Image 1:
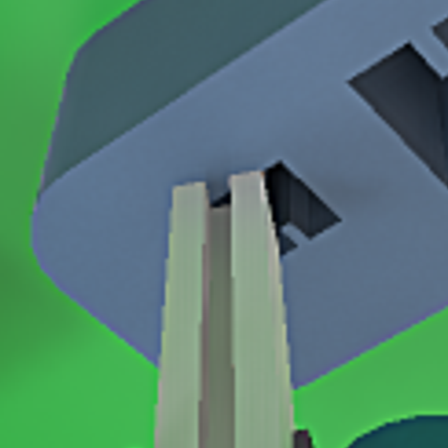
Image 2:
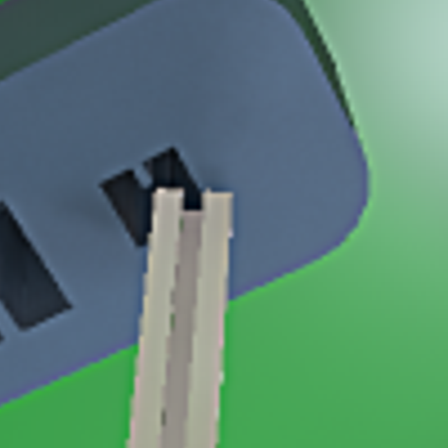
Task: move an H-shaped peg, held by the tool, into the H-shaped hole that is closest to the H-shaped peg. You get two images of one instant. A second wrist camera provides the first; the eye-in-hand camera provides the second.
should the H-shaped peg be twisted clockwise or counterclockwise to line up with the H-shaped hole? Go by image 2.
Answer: counterclockwise
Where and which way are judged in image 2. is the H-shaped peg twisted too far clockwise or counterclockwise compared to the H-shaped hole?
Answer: clockwise
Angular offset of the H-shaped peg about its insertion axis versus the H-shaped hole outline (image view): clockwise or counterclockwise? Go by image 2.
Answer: clockwise
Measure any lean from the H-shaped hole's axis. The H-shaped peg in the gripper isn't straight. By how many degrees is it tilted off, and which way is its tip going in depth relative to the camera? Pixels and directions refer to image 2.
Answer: 14°, tip toward the camera
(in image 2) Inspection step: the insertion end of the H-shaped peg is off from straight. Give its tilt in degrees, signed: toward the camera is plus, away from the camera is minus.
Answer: 14°
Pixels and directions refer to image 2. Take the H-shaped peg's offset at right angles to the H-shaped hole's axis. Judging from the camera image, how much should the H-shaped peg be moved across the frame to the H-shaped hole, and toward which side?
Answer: 3.9 mm toward the left
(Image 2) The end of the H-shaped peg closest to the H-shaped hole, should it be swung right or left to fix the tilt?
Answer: It should be swung left.
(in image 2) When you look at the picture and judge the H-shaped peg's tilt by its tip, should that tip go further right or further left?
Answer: The tip should go further left.
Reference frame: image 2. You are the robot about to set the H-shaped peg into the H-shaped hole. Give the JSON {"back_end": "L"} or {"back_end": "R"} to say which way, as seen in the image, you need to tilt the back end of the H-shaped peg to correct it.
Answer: {"back_end": "R"}
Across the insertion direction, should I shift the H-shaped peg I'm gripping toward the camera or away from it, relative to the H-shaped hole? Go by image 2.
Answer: I should shift it toward the camera.
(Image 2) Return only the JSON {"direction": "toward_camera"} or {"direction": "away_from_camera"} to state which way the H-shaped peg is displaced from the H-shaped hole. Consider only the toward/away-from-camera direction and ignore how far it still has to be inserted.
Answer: {"direction": "away_from_camera"}
